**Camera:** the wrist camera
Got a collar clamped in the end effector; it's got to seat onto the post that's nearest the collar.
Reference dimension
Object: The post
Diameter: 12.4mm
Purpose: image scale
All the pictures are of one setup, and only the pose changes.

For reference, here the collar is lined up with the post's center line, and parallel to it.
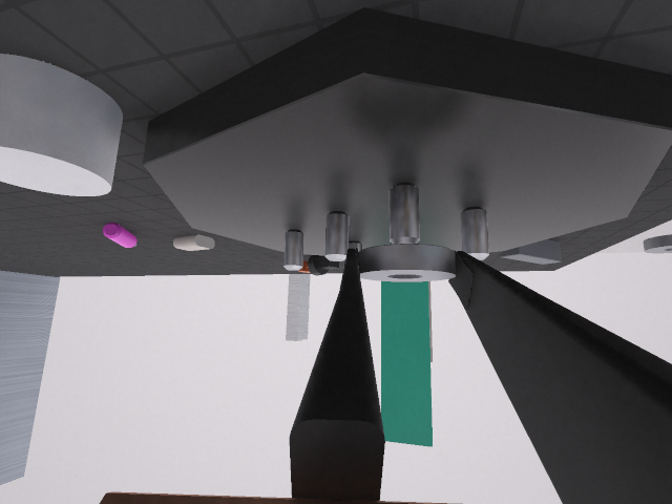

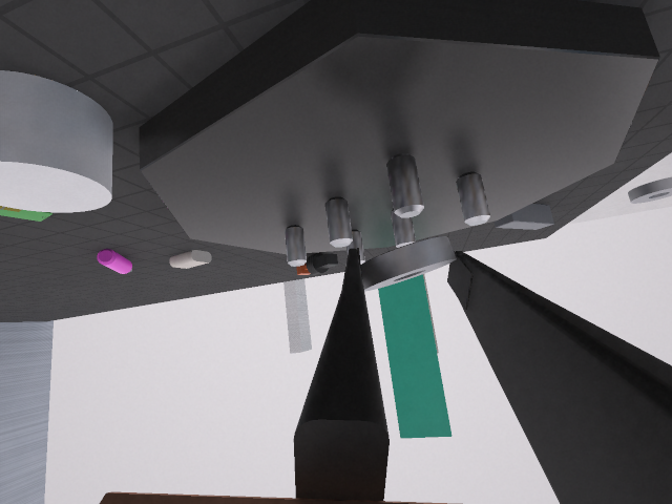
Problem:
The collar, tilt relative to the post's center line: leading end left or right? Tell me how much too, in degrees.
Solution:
left, 10°
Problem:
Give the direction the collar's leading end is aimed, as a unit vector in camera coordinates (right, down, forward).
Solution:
[-0.31, -0.93, 0.20]

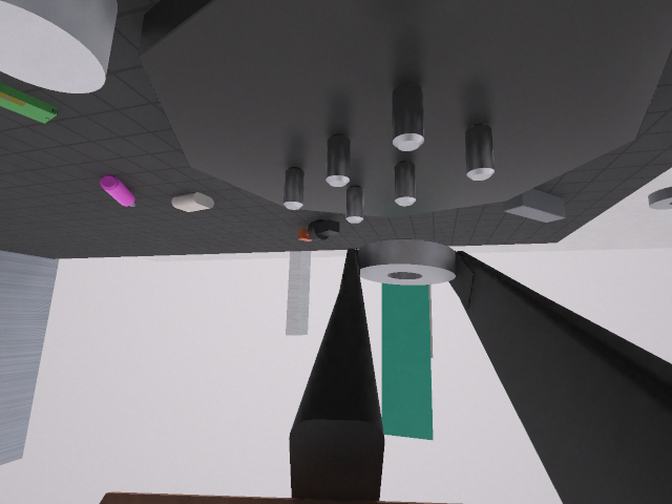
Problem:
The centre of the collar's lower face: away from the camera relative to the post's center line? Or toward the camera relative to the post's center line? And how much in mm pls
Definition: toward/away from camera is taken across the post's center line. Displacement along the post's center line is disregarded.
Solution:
away, 12.0 mm
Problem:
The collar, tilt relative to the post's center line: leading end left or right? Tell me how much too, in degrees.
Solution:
right, 2°
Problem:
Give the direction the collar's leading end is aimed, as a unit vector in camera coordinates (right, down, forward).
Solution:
[0.07, -0.96, 0.27]

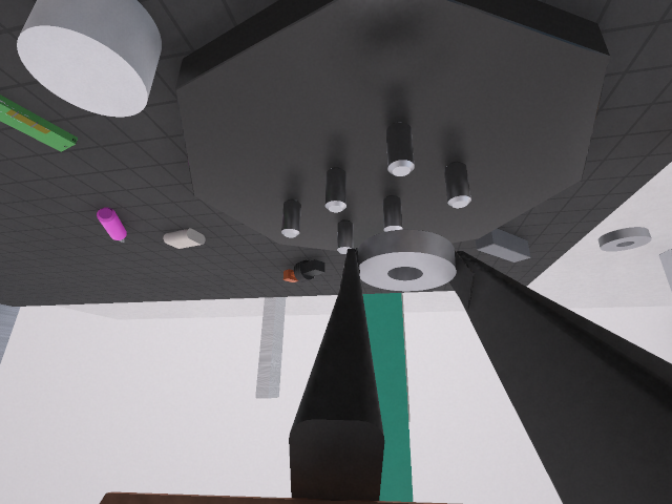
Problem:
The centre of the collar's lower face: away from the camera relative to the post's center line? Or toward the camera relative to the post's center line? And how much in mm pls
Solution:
toward, 5.6 mm
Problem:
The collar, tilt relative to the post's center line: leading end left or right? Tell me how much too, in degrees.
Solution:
right, 2°
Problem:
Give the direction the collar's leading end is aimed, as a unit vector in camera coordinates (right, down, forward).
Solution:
[0.08, -0.89, 0.45]

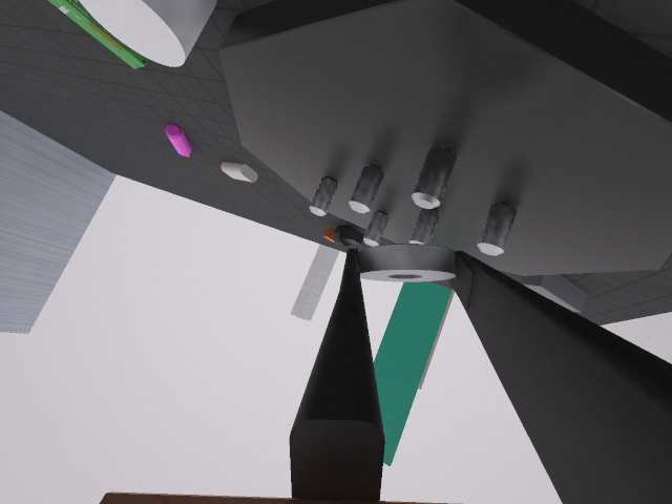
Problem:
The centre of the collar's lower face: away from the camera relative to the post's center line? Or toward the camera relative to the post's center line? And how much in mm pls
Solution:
0.0 mm
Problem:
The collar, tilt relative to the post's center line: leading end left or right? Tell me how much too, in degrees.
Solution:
left, 21°
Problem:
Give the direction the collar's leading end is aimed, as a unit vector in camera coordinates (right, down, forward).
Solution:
[0.03, -0.98, 0.19]

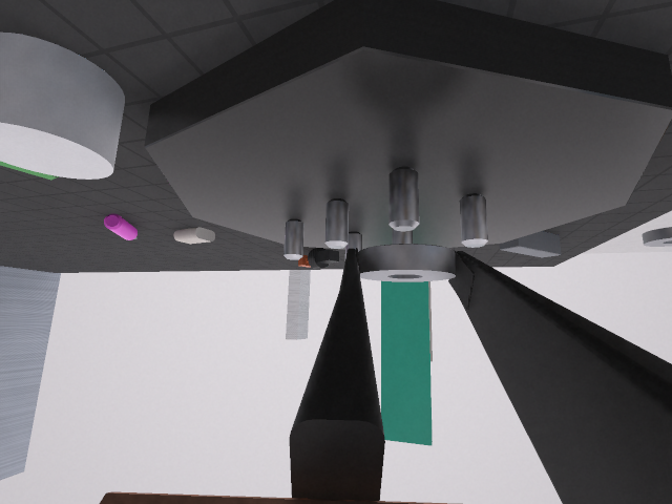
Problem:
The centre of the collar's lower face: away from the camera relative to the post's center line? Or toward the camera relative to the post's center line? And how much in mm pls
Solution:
away, 0.3 mm
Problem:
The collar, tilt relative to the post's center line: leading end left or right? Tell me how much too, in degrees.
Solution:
0°
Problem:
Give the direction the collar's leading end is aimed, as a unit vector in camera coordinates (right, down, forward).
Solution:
[0.03, -0.98, 0.19]
